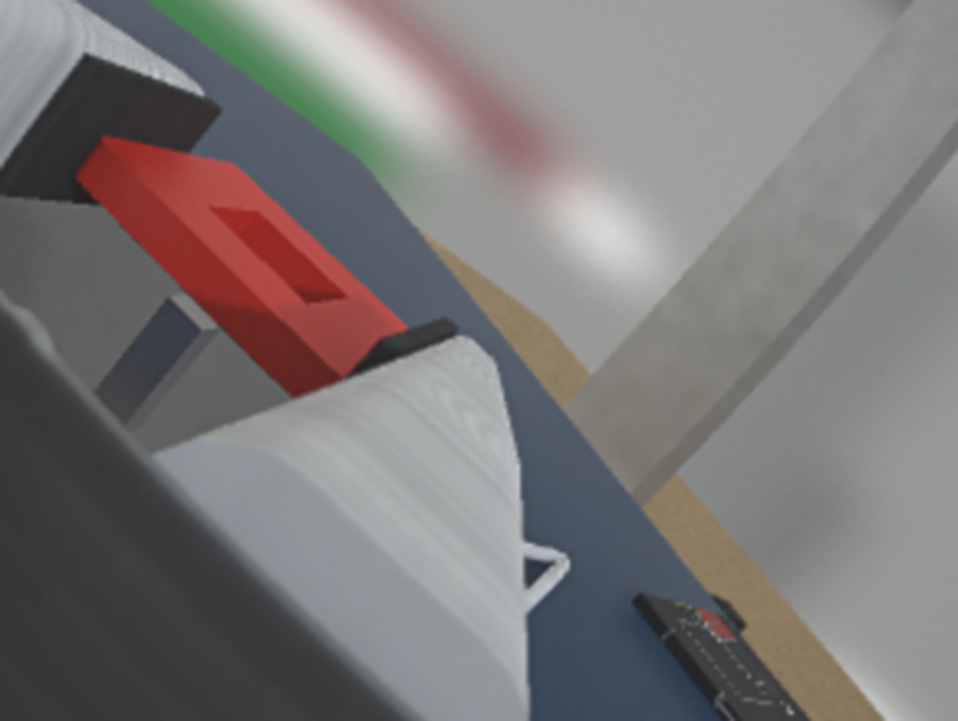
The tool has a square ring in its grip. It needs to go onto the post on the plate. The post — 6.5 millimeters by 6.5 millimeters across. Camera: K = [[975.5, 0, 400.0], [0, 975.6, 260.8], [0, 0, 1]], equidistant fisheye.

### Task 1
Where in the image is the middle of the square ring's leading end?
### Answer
x=253, y=286

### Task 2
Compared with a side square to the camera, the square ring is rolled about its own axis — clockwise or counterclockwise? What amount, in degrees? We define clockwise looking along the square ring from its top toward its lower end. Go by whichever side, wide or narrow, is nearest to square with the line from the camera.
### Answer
Clockwise, 15°

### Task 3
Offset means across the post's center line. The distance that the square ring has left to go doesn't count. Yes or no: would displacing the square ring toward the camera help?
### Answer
No

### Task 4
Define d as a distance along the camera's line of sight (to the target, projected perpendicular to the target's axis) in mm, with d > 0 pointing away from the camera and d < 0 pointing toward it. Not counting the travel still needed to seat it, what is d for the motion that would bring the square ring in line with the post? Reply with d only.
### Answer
5

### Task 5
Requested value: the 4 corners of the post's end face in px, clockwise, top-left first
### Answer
x=168, y=296, x=190, y=294, x=222, y=326, x=202, y=330

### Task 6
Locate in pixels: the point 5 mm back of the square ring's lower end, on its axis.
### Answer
x=278, y=256

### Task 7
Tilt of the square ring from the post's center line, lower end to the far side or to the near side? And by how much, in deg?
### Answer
0°

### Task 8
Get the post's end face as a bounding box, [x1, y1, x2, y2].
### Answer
[168, 294, 222, 330]

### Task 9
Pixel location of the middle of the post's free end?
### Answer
x=195, y=311

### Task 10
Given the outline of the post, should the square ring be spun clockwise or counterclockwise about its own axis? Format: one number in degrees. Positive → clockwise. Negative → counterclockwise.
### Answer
0

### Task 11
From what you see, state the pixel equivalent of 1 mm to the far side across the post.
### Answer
2.5

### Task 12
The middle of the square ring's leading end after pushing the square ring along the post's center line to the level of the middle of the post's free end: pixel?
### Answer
x=209, y=340

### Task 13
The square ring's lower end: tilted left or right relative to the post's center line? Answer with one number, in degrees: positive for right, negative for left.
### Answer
0

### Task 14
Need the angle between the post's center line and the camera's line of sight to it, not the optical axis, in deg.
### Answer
71°

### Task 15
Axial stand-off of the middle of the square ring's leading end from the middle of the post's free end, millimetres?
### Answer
9 mm

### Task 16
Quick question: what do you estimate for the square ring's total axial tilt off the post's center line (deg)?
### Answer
0°
